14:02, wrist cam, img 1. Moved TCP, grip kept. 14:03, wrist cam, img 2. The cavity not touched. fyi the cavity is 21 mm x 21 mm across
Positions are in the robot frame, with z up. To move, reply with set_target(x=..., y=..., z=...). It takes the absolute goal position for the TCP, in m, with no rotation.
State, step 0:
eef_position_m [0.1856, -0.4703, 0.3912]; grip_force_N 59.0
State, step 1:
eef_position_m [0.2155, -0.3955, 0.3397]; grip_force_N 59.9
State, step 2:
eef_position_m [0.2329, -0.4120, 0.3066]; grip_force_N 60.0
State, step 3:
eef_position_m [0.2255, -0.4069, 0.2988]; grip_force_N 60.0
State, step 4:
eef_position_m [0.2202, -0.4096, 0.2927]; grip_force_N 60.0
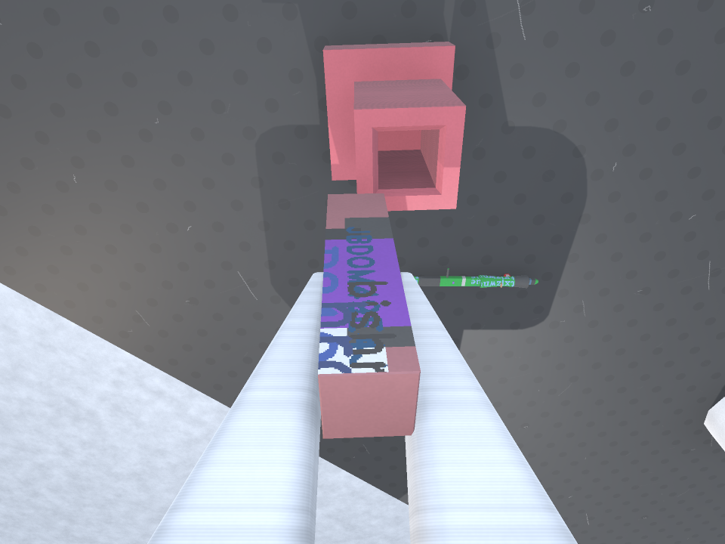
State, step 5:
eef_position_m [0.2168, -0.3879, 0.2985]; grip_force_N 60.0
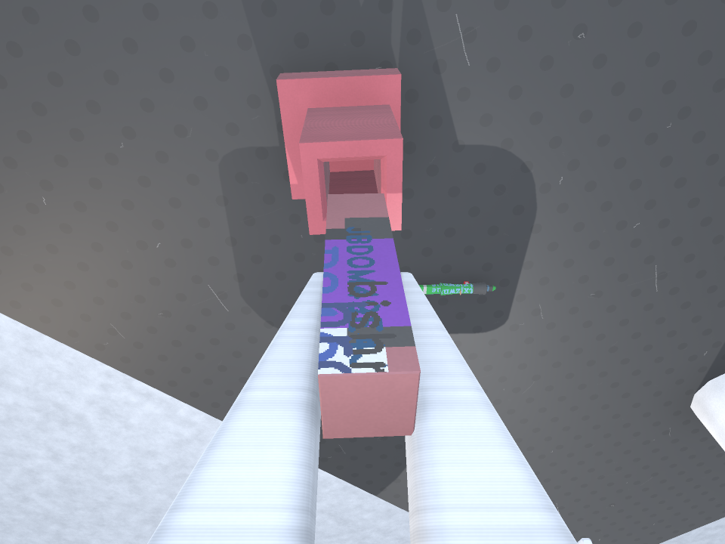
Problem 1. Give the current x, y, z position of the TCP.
[0.2168, -0.3879, 0.2985]

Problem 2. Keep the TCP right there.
set_target(x=0.2168, y=-0.3879, z=0.2985)

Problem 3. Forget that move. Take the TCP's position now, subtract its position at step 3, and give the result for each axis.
[-0.0087, 0.0190, -0.0003]

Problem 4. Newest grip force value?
60.0 N
